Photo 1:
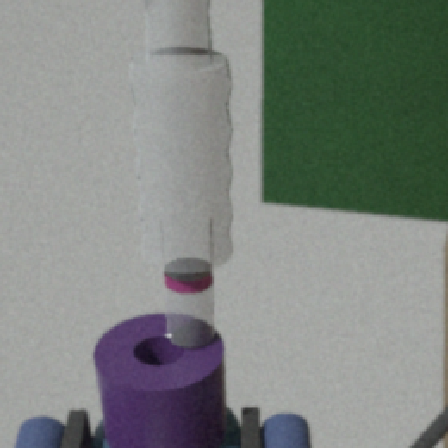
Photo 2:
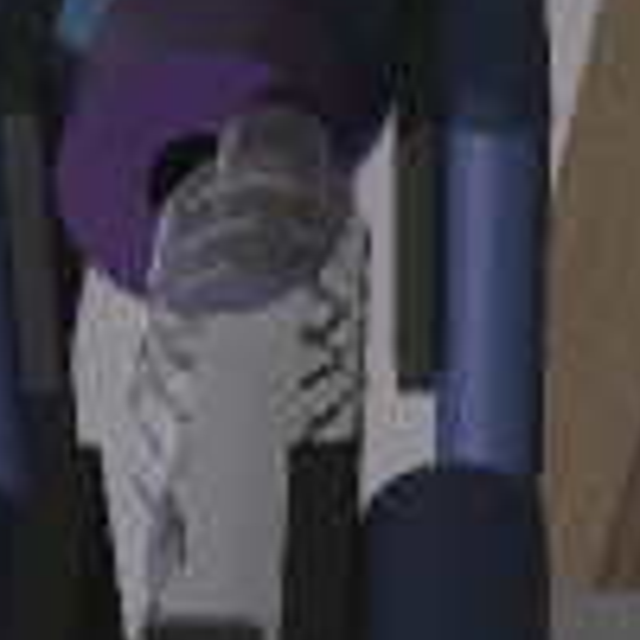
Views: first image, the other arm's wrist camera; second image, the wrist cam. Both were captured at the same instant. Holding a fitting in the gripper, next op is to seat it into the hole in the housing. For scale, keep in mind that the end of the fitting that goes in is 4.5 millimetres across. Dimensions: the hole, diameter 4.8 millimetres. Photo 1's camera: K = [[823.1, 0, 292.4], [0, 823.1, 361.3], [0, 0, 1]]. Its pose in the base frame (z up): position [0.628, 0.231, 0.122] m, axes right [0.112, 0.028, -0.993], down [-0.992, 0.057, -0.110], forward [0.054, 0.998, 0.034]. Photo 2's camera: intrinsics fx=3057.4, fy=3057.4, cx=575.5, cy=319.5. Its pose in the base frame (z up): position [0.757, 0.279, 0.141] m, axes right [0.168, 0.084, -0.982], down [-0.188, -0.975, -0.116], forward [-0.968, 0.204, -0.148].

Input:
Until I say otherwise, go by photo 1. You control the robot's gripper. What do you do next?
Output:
Tilt the fitting's tail end 3.0 degrees toward the camera, pivoting on its leading end. Shift the fitting 3.1 mm left and 1.5 mm toward the camera. Then push it straight in.

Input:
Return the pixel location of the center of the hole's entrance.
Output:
[159, 349]

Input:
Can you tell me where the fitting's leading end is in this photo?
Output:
[191, 335]

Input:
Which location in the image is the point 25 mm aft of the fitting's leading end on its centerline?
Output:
[180, 74]

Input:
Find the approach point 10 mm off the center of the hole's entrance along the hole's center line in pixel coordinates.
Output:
[150, 259]

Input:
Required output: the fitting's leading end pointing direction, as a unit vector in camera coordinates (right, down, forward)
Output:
[-0.04, 0.82, 0.57]

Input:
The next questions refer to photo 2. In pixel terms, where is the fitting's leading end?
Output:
[274, 150]

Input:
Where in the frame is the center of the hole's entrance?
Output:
[205, 186]

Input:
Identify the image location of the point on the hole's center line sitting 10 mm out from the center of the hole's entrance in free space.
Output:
[186, 303]

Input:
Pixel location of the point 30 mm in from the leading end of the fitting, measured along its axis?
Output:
[236, 514]

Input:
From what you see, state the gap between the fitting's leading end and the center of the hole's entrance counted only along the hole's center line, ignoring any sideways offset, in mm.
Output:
0.3 mm

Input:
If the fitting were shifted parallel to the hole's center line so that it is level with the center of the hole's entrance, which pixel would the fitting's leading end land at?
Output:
[275, 147]

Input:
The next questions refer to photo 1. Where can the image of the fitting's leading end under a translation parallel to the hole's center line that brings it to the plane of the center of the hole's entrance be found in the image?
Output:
[191, 337]
